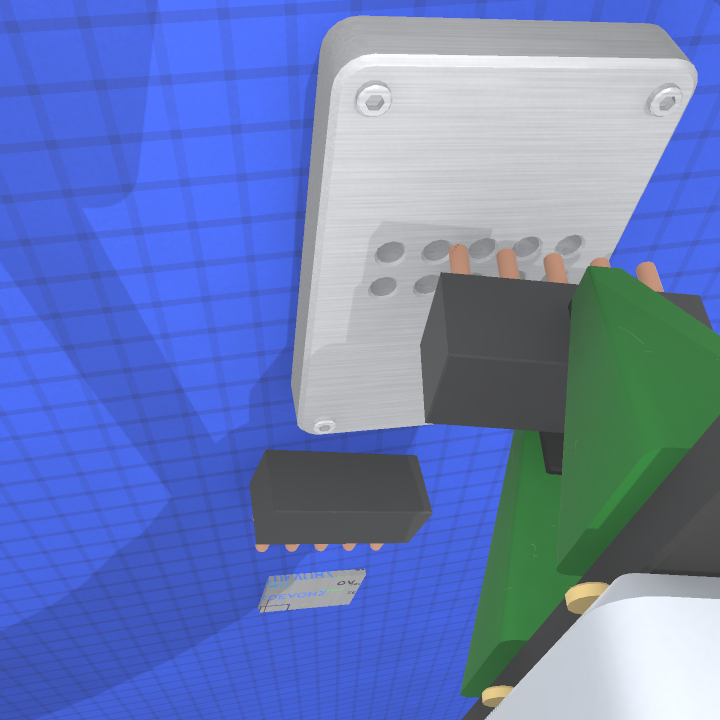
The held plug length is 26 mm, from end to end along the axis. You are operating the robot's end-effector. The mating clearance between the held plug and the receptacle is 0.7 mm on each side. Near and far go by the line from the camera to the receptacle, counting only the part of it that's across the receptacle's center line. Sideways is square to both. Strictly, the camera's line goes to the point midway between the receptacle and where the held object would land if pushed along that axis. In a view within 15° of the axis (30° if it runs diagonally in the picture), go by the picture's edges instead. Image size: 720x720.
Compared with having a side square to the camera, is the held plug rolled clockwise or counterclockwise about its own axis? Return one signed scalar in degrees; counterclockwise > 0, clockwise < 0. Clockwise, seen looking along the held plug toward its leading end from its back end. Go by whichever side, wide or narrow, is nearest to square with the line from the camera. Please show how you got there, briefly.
Across its leading end, its midline runs from (444, 267) to (644, 285)
Square to the camera, that would run from (444, 299) to (652, 252)
So it's rolled about 26° clockwise
Answer: -26
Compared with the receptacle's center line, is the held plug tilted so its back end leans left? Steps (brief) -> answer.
Leading end at (545, 276)
20 mm back along its center line: (565, 369)
If it were straight, that would be at (588, 368)
The difference has a component of 22.0 px left
At about 6.72 px/mm, that's 22.0 / 6.72 = 3.3 mm
Its back end leans asin(3.3 / 20) = 9° that way, so its leading end points right
Answer: Yes
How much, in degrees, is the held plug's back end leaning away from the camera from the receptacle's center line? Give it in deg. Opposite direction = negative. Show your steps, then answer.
Leading end at (545, 276)
20 mm back along its center line: (565, 369)
If it were straight, that would be at (588, 368)
The difference has a component of 6.2 px towards the camera
At about 3.45 px/mm, that's 6.2 / 3.45 = 1.8 mm
Its back end leans asin(1.8 / 20) = 5° that way, so its leading end points away from the camera
Answer: -5
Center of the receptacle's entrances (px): (477, 267)
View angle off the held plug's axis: 46 deg
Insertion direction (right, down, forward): [-0.19, -0.77, 0.61]
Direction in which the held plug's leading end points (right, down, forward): [0.00, -0.78, 0.63]
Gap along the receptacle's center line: 5.0 mm
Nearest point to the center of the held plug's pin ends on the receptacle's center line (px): (485, 288)
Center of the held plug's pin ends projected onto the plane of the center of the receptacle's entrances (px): (535, 256)
